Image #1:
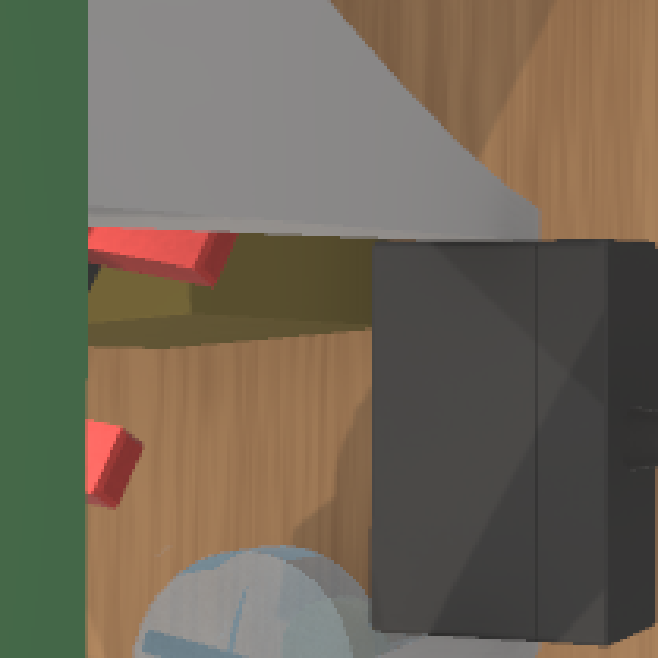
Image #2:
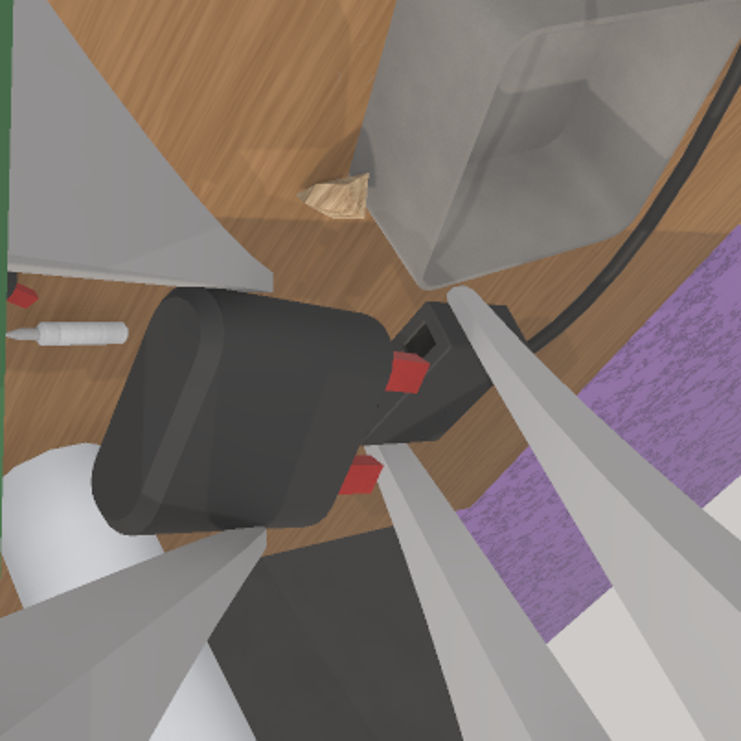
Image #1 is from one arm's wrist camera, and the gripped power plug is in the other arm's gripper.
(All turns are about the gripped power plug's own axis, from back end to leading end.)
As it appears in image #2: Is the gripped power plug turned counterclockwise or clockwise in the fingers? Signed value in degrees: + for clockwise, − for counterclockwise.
+25
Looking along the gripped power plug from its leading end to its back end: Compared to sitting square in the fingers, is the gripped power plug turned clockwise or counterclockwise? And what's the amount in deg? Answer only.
counterclockwise, 25°
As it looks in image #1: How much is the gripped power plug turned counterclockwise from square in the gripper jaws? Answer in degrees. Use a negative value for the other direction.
+25
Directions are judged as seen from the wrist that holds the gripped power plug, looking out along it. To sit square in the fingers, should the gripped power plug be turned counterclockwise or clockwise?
counterclockwise
